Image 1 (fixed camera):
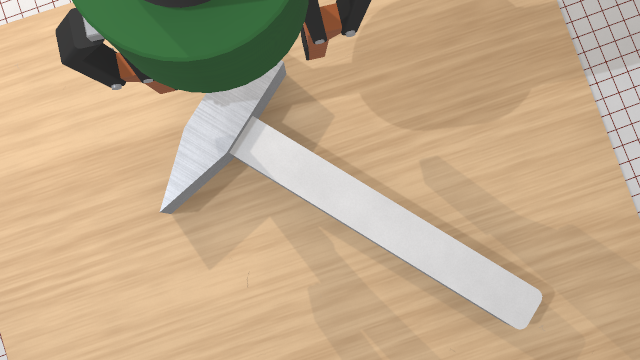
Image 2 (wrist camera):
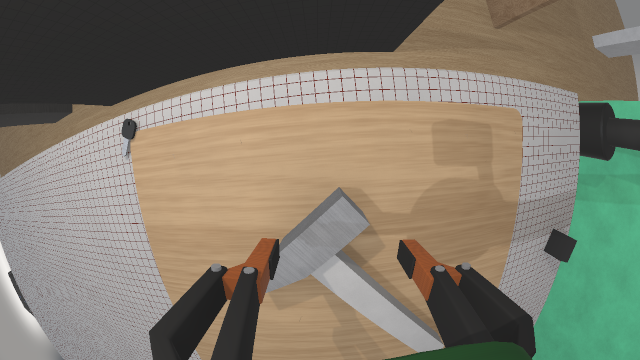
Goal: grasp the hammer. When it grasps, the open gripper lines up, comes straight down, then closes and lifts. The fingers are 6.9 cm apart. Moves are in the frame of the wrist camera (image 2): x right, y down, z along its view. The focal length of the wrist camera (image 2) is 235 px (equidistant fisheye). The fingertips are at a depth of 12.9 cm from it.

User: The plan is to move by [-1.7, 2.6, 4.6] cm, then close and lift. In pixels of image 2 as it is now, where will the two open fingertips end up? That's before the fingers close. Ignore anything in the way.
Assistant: [269, 261] and [356, 264]

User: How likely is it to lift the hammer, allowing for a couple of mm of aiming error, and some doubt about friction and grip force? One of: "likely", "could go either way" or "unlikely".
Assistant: unlikely

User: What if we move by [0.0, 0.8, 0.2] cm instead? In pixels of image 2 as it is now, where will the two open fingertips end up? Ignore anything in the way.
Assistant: [280, 260] and [396, 260]

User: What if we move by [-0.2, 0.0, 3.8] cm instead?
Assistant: [285, 233] and [379, 234]

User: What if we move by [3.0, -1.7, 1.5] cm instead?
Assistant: [331, 216] and [433, 216]

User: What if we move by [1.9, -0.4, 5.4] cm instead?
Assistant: [315, 224] and [399, 224]
